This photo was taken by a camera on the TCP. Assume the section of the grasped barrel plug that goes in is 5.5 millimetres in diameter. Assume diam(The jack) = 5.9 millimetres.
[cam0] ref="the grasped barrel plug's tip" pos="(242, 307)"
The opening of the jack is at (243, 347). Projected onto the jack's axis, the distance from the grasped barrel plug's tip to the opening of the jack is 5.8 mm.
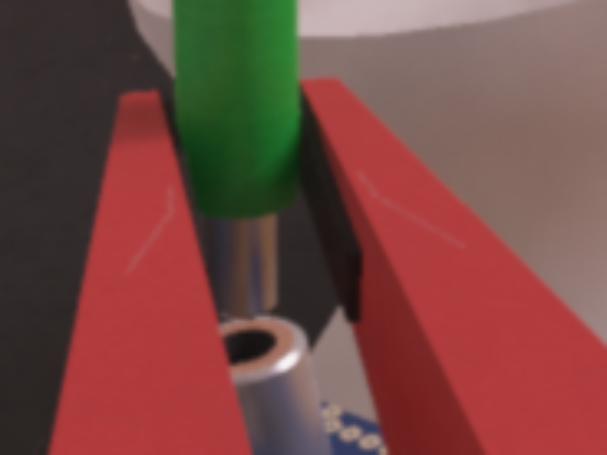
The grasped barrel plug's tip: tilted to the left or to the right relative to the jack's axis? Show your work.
Tip at (242, 307)
20 mm back along its center line: (237, 86)
If it were straight, that would be at (187, 85)
The difference has a component of 47.4 px to the right
At about 13.1 px/mm, that's 47.4 / 13.1 = 3.6 mm
Its rear end leans asin(3.6 / 20) = 10° that way, so its tip points to the left
=> Left

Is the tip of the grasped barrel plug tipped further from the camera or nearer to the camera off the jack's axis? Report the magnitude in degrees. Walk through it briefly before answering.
If it were straight, the grasped barrel plug would be seen about 62° from end-on
It's seen about 57° from end-on
Its rear end leans 62 - 57 = 5° nearer to the camera, so its tip points further from the camera
=> 5 degrees further

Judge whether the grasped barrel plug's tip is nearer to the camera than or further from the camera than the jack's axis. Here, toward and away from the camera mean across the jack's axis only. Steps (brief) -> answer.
Tip at (242, 307), jack at (243, 347)
Gap along the axis ≈ 5.8 mm
Pushed straight in, it lands at (257, 367)
Its miss has a component of 23.6 px nearer to the camera
Scale that way ≈ 5.96 px/mm
Offset = 23.6 / 5.96 = 4.0 mm
=> Nearer

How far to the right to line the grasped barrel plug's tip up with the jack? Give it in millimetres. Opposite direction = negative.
-0.7
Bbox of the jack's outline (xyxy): [209, 328, 277, 365]
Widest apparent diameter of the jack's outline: 70 px
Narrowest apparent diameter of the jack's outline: 34 px
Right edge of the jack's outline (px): (277, 338)
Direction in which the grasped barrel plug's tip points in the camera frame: [0.07, 0.87, 0.48]
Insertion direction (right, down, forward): [0.26, 0.88, 0.40]
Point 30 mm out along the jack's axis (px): (162, 22)
